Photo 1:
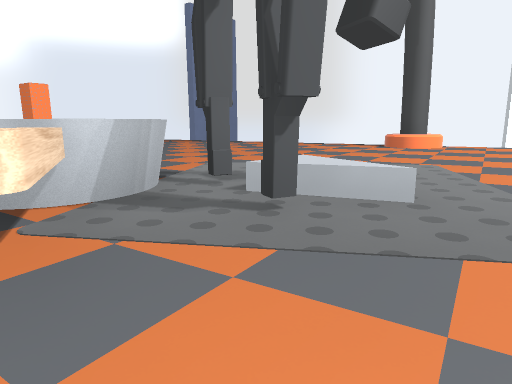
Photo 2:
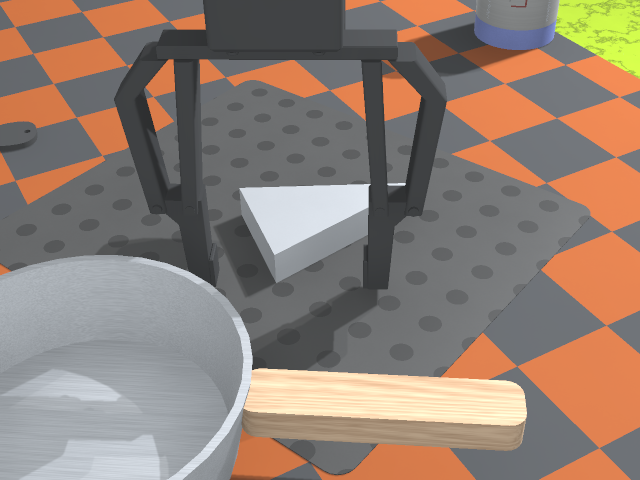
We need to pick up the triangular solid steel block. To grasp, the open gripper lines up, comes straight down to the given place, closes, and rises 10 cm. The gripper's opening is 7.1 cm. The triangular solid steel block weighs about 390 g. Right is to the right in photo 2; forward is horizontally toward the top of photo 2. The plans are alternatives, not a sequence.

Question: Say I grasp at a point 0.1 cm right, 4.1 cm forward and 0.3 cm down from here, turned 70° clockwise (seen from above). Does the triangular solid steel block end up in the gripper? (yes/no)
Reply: yes

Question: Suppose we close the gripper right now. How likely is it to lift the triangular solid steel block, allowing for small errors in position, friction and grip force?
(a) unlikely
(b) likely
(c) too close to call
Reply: a

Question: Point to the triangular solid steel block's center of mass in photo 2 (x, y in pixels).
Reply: [311, 220]
